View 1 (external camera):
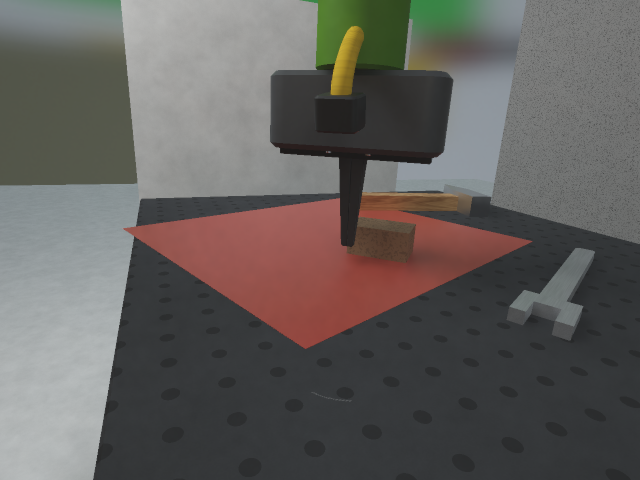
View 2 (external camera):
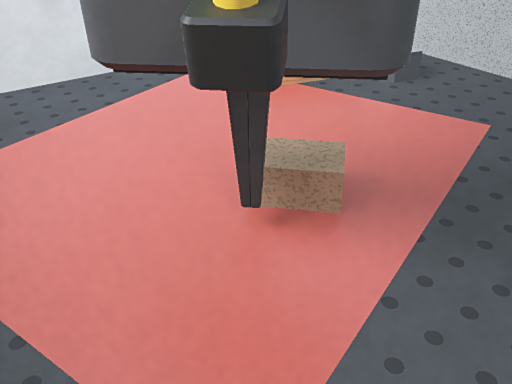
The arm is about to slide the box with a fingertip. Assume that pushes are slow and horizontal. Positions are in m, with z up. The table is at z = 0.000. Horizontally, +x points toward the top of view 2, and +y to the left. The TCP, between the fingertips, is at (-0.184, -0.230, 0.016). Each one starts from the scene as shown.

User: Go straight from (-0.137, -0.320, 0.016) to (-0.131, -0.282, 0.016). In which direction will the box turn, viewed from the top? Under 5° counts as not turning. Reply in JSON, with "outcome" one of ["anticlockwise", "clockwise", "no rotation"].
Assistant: {"outcome": "anticlockwise"}

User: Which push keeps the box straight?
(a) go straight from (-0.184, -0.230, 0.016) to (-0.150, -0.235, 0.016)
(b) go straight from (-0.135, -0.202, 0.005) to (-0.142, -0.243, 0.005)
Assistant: (b)

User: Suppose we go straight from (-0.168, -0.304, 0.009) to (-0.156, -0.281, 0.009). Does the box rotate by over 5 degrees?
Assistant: No

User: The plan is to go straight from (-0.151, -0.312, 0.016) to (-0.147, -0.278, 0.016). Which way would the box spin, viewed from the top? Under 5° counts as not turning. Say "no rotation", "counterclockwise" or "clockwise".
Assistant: no rotation

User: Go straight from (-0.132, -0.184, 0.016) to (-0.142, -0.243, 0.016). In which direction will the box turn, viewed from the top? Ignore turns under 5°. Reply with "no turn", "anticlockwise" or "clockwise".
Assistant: no turn

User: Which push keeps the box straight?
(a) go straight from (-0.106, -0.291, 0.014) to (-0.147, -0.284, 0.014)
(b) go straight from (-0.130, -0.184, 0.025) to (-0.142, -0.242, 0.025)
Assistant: (b)

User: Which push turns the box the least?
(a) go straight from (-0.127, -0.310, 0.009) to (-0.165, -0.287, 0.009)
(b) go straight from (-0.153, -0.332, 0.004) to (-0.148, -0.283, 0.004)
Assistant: (b)

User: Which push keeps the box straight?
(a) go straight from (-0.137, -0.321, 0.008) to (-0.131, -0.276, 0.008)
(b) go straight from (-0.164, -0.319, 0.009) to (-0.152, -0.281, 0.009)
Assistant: (b)

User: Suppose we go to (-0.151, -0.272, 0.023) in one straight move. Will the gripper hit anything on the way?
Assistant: Yes

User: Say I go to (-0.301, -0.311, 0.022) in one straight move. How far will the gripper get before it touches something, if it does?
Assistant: All the way

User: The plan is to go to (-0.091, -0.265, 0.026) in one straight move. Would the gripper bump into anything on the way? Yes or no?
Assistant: Yes

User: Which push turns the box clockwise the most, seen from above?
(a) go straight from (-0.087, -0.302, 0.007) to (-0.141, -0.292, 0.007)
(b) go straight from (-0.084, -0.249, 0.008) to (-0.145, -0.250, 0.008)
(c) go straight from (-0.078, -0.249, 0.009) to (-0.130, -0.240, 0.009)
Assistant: (a)

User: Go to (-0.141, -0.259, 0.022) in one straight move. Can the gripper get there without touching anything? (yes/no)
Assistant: no
